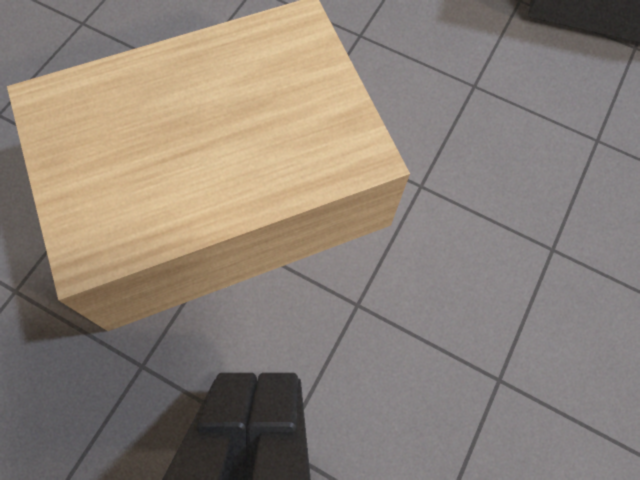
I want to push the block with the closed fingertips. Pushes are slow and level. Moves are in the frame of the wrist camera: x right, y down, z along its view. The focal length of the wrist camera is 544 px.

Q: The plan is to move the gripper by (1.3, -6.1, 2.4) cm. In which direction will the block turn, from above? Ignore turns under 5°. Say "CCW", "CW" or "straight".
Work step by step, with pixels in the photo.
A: The push goes from (258, 420) to (321, 146).
In the photo, it goes mostly up.
The center of mass is at (213, 161). Projected to the push's height, it's at (215, 167).
The push's line passes right of the center of mass.
Pushing up, right of the center of mass, turns it counterclockwise.
Answer: CCW
